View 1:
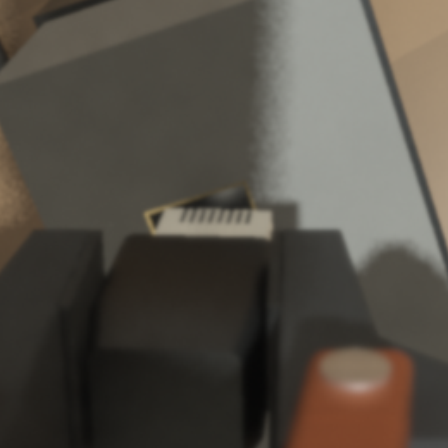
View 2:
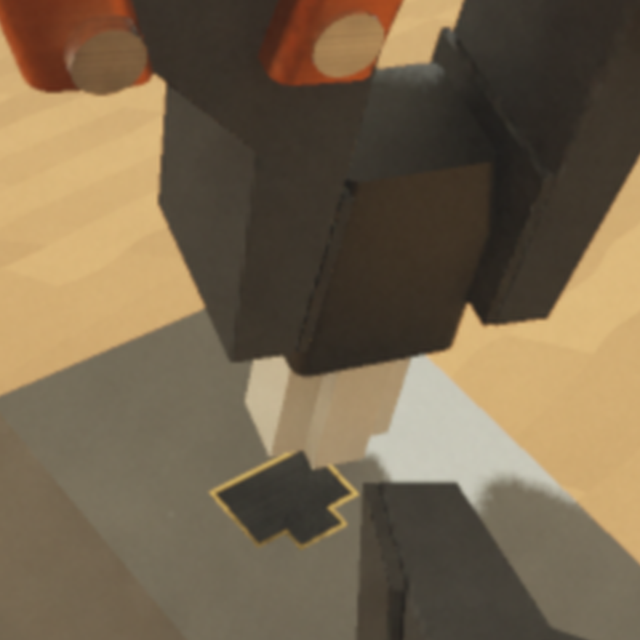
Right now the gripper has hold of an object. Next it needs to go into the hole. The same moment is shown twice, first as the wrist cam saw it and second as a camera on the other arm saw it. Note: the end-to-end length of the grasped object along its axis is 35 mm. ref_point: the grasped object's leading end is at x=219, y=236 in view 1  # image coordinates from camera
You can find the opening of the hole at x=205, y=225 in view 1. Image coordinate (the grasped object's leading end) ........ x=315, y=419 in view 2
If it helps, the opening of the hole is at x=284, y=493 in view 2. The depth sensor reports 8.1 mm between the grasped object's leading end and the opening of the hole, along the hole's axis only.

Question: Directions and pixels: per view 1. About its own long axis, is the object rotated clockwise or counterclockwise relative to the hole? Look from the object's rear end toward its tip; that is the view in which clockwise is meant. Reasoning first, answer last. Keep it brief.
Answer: Across its tip, its midline runs from x=167, y=235 to x=272, y=237
Matched to the hole, that would run from x=170, y=250 to x=269, y=222
So it's rolled about 19° clockwise
=> Clockwise
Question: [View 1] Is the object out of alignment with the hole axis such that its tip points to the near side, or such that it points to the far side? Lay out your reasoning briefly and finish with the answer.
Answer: Tip at x=219, y=236
30 mm back along its center line: x=177, y=378
If it were straight, that would be at x=200, y=372
The difference has a component of 9.3 px to the far side
At about 10.27 px/mm, that's 9.3 / 10.27 = 0.9 mm
Its rear end leans asin(0.9 / 30) = 2° that way, so its tip points to the near side
=> Near side
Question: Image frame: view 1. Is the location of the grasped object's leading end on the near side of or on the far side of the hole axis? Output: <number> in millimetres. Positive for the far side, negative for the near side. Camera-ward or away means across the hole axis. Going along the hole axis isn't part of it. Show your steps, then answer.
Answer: View 1: tip at x=219, y=236, hole at x=205, y=225
View 2: tip at x=315, y=419, hole at x=284, y=493
Let g be the gap along the axis, d the offset away from view 1's camera, and s the offset to the right in view 1
s ≈ 1.7 mm
In view 1 it looks 1.0 mm out along the axis: 0.38 g + 0.92 d - 0.02 s = 1.0
In view 2 it looks 7.4 mm out along the axis: 0.65 g - 0.68 d + 0.33 s = 7.4
Solving: g = 8.2 mm, d = -2.2 mm
=> -2.2
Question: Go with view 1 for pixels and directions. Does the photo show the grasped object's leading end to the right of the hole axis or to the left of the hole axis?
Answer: Right
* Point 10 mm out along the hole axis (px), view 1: x=199, y=259
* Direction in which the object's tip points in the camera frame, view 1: [0.06, -0.37, 0.93]
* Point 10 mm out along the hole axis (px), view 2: x=307, y=424
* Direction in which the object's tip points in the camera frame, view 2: [-0.11, 0.62, 0.77]
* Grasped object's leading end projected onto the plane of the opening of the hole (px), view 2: x=297, y=474
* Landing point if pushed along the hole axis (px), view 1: x=223, y=209
